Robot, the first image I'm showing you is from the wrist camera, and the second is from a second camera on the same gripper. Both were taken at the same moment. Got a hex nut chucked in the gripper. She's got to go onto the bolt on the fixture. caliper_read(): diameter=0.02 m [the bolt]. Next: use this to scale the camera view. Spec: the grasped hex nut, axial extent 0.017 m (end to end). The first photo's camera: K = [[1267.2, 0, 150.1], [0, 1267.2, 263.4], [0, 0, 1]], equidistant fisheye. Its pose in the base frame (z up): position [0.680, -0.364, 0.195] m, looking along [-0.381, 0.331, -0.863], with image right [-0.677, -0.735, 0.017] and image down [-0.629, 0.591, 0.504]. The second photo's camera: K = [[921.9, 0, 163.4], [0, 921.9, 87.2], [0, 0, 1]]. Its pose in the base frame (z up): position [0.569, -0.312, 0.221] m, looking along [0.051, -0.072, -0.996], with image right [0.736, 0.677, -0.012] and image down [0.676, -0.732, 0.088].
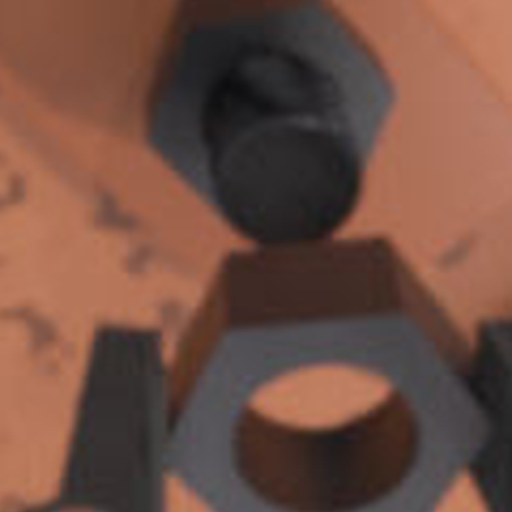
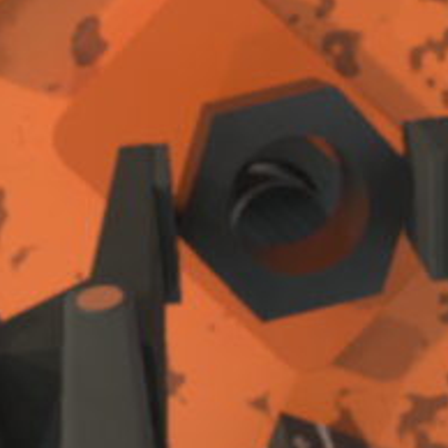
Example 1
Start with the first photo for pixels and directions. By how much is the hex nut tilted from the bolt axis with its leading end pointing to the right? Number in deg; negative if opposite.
4
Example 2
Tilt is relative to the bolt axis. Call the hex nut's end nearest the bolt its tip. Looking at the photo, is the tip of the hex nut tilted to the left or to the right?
To the right.
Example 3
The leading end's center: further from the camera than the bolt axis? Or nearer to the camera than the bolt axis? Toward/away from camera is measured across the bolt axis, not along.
Further
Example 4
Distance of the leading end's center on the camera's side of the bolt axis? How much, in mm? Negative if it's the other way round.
-13
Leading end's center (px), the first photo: [317, 357]
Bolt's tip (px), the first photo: [290, 188]
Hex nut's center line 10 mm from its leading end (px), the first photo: [322, 407]
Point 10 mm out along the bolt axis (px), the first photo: [299, 226]
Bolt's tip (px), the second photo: [282, 232]
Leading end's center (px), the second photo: [278, 183]
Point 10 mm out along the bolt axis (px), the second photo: [288, 246]
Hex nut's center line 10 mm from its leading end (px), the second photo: [289, 196]
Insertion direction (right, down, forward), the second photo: [0.01, -0.09, 1.00]
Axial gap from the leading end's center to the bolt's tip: 19 mm
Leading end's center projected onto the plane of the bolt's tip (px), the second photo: [267, 164]
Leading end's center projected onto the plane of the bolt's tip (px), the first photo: [298, 276]
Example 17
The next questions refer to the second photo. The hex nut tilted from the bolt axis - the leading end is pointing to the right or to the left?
Left
